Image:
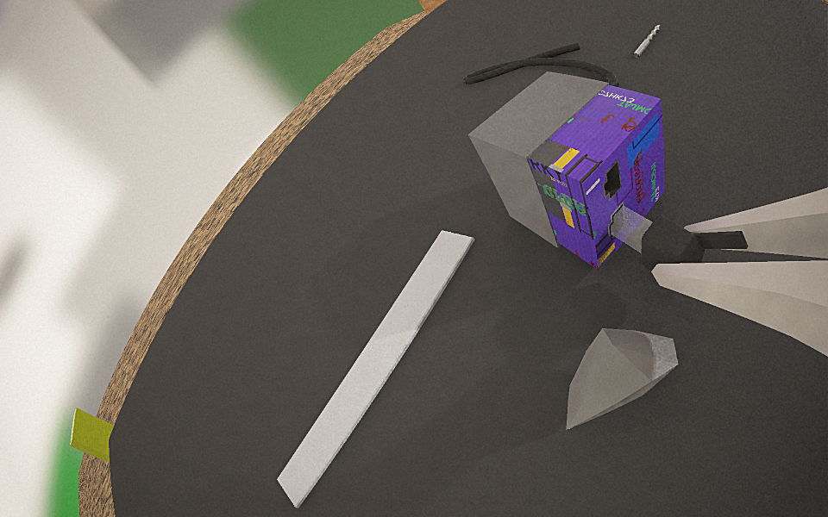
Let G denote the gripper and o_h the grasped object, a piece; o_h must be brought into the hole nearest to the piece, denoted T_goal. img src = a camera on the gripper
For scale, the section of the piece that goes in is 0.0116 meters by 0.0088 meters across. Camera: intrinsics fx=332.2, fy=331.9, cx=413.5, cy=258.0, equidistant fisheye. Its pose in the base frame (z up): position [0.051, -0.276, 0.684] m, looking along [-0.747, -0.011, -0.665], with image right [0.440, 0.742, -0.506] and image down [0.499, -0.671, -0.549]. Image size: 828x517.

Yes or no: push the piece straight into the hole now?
Yes. It's lined up and straight, so guide it straight in.
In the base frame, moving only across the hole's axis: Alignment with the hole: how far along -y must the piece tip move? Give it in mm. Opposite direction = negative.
0.0
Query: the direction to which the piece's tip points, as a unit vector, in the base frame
[-1.00, 0.00, 0.01]
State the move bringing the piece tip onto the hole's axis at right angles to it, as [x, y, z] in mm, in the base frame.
[0.0, 0.0, 0.0]
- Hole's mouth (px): (618, 220)
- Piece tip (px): (618, 220)
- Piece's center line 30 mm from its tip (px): (682, 261)
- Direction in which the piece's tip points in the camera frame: [-0.45, -0.50, 0.74]
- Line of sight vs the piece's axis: 67°
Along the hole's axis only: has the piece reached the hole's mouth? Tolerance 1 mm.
Yes
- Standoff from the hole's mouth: 0.2 mm
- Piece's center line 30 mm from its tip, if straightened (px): (682, 260)
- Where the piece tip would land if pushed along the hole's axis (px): (618, 220)
